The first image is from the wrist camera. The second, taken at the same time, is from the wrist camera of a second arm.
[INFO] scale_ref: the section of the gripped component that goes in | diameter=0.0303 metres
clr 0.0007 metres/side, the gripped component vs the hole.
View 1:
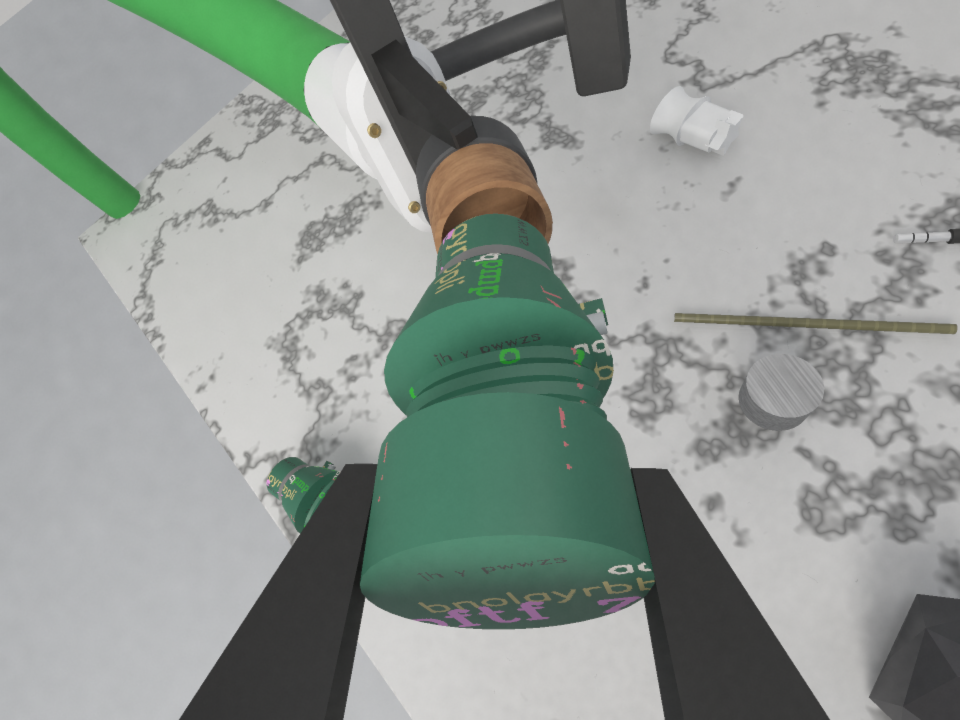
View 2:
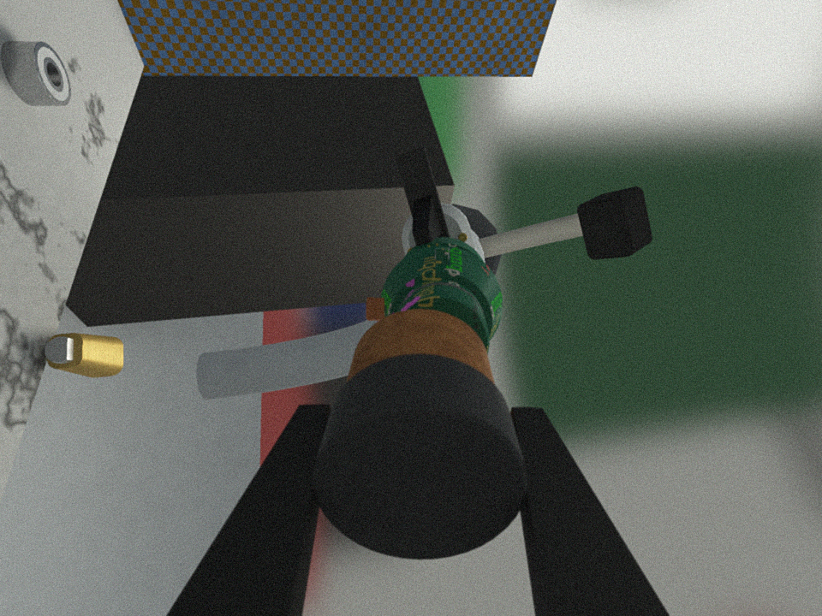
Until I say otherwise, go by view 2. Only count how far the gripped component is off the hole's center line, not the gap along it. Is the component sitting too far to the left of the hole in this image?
No

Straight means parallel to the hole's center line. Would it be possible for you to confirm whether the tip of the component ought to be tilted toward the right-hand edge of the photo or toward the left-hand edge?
It ought to be tilted toward the right-hand edge.

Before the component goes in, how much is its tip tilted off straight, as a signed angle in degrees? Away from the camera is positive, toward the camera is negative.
-10°

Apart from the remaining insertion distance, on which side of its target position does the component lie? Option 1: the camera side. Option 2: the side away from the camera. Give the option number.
2
